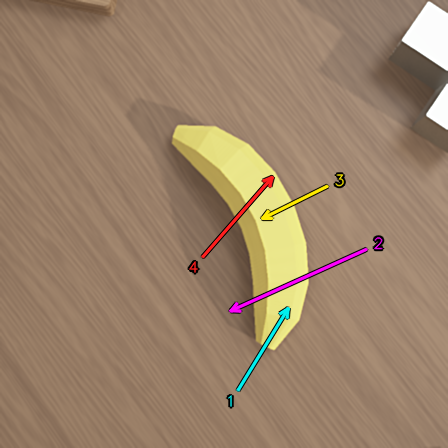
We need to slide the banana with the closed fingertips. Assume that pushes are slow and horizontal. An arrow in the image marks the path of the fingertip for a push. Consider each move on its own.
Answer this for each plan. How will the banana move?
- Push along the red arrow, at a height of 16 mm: It slides, and turns clockwise by about 25° (seen from above).
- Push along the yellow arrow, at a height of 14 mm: It slides along with almost no turn.
